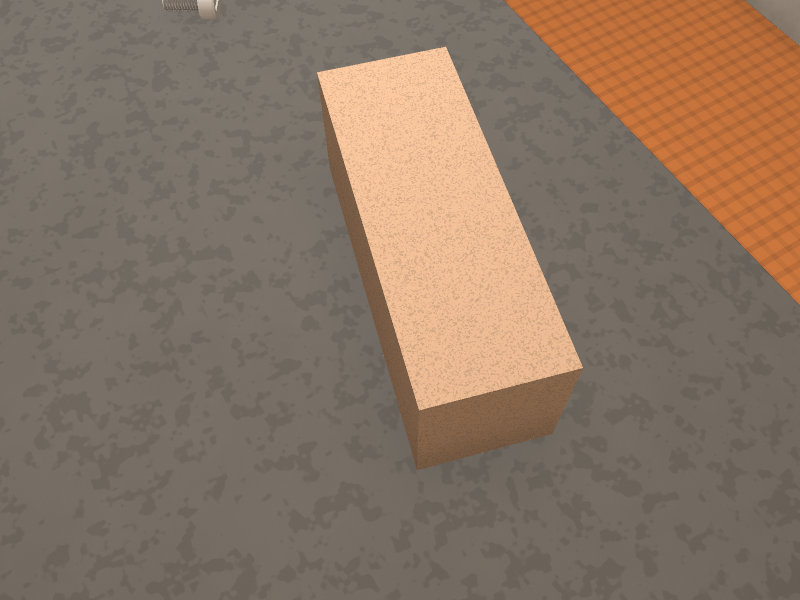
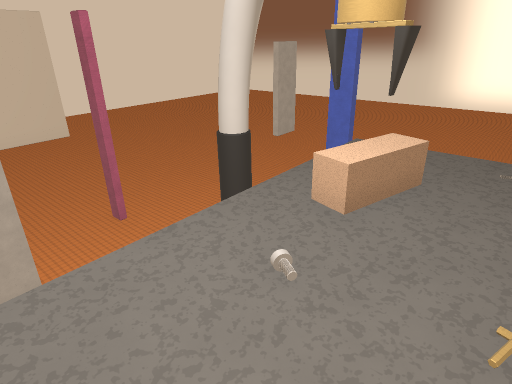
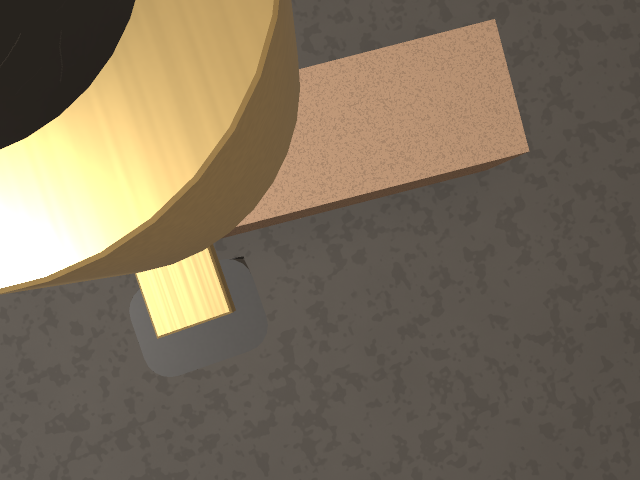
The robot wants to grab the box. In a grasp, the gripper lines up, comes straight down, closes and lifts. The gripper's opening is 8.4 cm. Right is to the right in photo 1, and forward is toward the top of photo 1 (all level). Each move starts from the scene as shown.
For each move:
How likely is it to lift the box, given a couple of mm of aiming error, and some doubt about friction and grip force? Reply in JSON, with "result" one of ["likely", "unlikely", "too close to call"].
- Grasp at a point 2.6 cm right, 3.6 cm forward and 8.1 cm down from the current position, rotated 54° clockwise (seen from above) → {"result": "unlikely"}
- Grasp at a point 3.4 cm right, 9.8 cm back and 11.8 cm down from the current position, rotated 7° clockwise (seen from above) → {"result": "likely"}
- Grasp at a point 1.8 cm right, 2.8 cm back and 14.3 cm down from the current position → {"result": "likely"}
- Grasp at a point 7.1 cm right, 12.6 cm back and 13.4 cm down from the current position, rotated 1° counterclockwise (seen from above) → {"result": "unlikely"}
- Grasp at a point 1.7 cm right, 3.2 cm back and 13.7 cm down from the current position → {"result": "likely"}
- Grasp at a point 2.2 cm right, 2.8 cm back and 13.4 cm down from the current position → {"result": "likely"}
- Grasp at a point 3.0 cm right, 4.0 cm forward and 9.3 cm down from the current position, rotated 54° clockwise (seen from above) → {"result": "unlikely"}
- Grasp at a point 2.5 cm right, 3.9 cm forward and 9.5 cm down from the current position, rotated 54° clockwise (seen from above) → {"result": "unlikely"}
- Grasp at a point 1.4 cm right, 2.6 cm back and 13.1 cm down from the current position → {"result": "likely"}
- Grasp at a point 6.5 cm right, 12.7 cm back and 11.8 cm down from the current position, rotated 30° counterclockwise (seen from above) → {"result": "unlikely"}
